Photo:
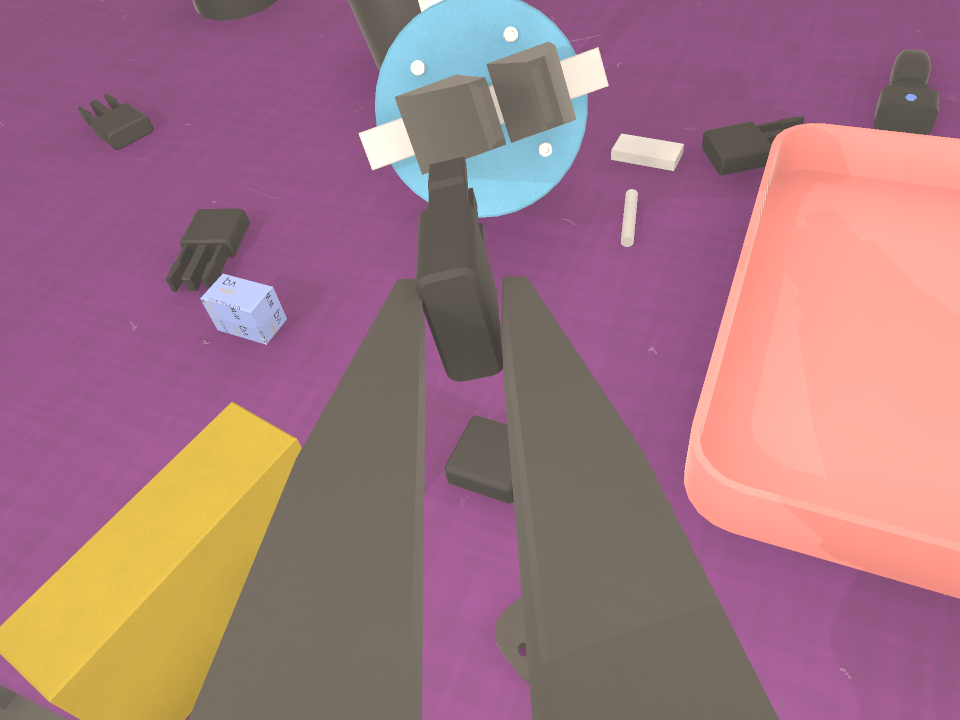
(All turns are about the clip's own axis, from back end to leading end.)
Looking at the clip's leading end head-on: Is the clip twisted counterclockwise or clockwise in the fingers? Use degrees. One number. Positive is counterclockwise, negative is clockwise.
-14

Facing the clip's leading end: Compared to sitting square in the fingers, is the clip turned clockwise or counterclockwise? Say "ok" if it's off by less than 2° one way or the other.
Clockwise

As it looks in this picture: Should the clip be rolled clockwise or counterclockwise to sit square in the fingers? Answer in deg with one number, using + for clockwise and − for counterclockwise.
14
